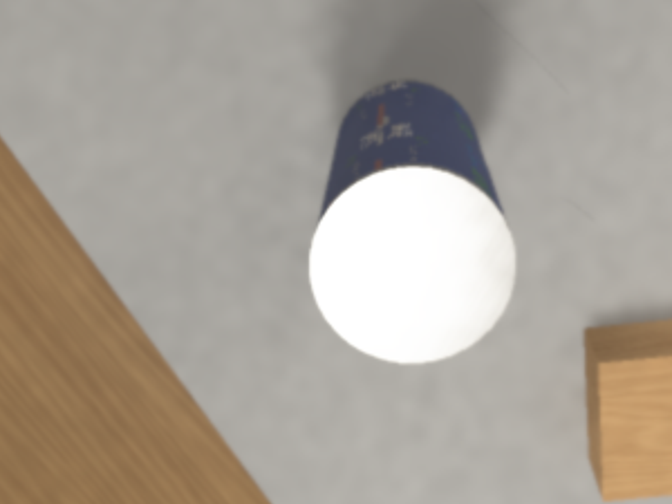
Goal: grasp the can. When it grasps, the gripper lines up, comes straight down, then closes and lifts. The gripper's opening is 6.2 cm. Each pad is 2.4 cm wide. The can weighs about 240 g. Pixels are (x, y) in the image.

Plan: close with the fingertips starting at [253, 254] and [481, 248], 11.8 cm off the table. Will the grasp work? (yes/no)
no
